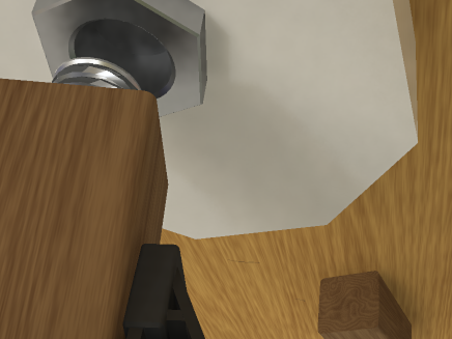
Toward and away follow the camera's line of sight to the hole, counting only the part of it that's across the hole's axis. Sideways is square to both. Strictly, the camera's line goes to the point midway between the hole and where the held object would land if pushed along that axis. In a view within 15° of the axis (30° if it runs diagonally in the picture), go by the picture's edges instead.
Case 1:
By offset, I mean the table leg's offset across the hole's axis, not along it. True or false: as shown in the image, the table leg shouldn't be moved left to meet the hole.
True
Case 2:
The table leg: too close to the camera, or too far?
Too far
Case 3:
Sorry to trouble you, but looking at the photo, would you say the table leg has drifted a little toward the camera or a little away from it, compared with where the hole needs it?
away
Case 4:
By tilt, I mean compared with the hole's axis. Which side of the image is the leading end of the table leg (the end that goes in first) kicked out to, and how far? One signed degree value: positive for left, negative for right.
2°
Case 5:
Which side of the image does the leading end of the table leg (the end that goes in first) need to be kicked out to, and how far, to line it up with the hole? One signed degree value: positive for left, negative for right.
-2°
